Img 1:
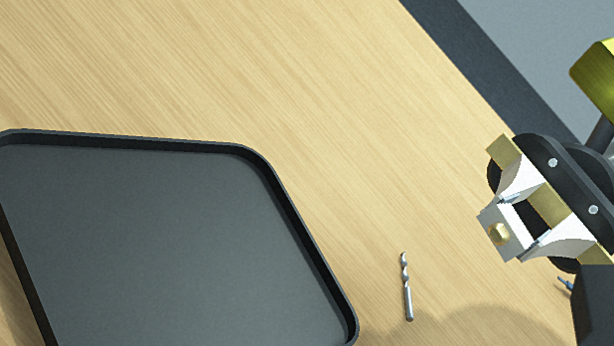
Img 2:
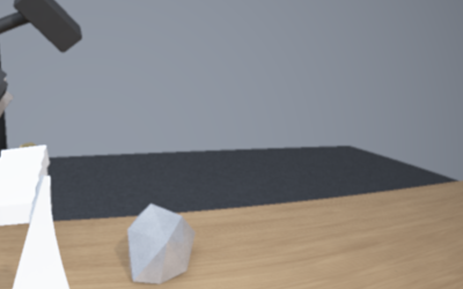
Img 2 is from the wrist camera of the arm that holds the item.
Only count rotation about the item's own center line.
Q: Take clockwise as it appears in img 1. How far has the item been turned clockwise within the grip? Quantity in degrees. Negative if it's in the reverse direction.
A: 7
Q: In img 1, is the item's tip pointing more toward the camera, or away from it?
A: toward
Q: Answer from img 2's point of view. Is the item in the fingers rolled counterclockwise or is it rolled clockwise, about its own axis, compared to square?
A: counterclockwise
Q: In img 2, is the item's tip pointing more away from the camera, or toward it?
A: away
